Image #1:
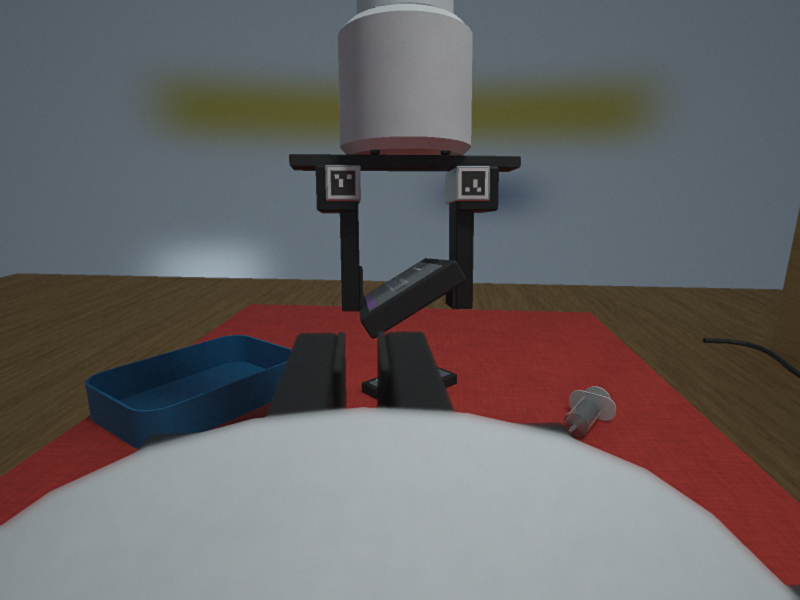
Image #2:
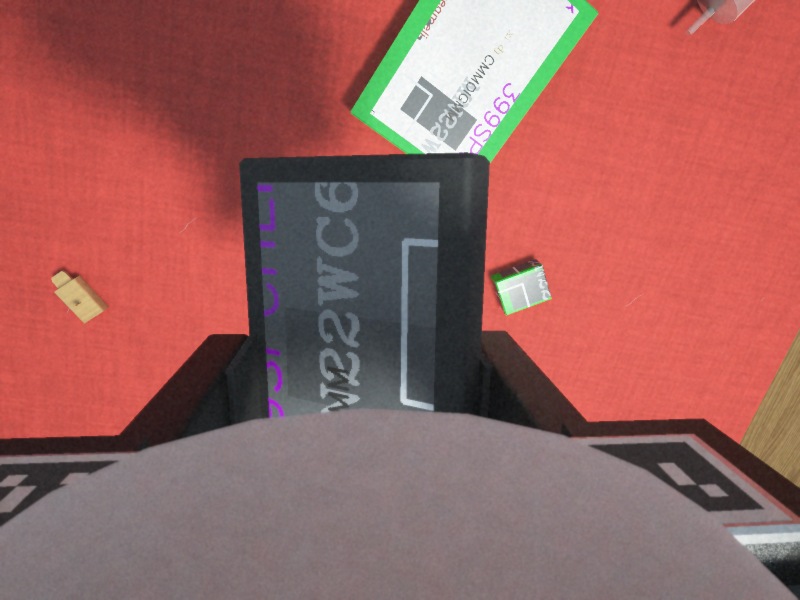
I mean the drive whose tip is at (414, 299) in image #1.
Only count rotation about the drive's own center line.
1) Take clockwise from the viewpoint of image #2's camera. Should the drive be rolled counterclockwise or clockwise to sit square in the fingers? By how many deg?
counterclockwise, 31.0°
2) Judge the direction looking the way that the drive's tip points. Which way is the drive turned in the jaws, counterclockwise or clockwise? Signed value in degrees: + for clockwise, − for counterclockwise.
31.0
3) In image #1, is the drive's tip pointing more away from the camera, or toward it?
toward
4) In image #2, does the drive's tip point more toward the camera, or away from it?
away
